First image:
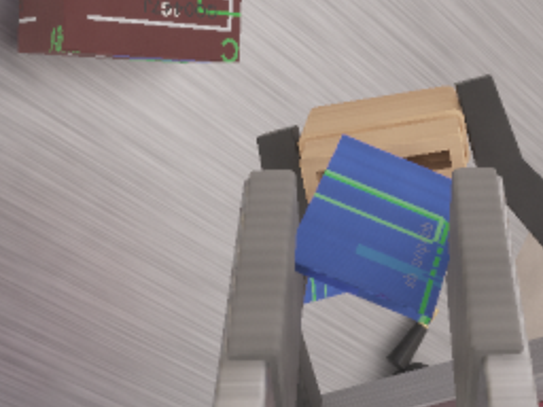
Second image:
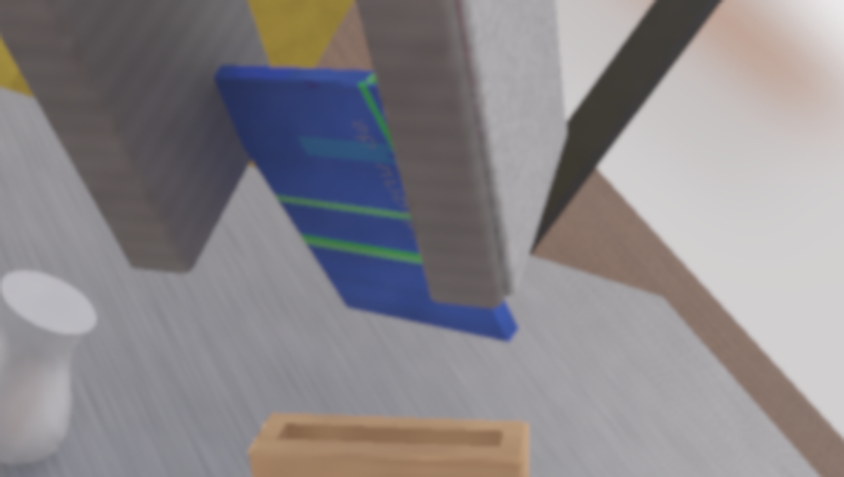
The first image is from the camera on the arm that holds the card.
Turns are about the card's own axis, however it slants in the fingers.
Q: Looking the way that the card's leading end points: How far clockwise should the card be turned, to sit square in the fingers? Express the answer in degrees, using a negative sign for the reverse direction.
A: -18
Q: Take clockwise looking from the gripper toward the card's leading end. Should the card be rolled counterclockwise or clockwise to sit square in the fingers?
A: Counterclockwise
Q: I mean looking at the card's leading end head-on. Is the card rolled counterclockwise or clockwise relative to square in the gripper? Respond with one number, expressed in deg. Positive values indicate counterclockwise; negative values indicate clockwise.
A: 18
